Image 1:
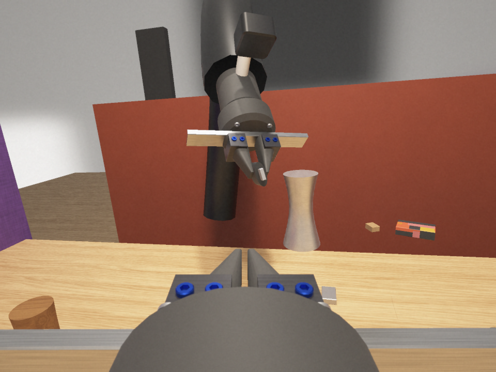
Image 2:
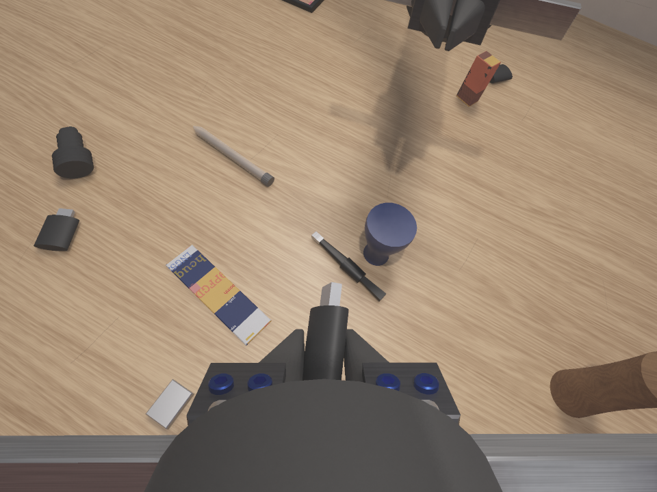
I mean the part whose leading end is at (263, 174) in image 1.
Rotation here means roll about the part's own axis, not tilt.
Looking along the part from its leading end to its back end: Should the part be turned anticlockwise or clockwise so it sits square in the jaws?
Clockwise
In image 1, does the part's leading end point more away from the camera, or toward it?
Toward
